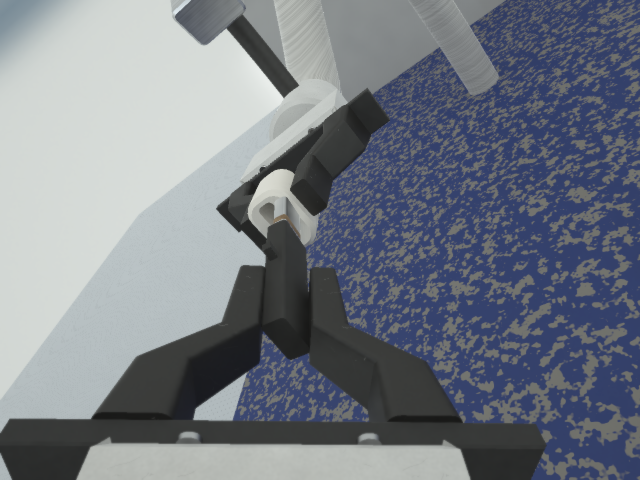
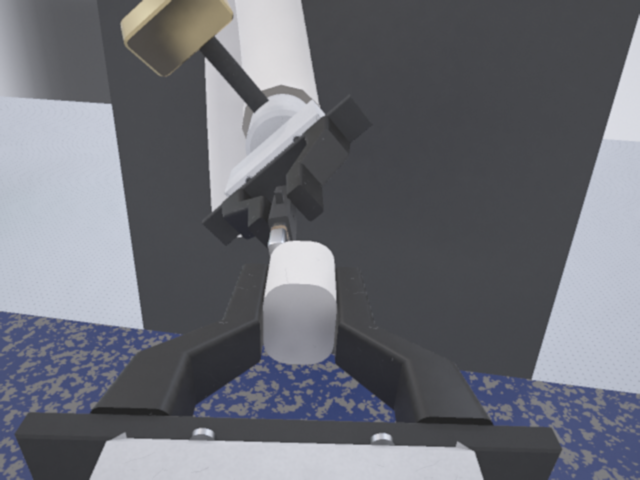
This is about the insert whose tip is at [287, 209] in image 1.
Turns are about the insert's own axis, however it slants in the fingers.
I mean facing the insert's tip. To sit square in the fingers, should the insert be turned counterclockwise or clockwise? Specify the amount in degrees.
counterclockwise, 31°
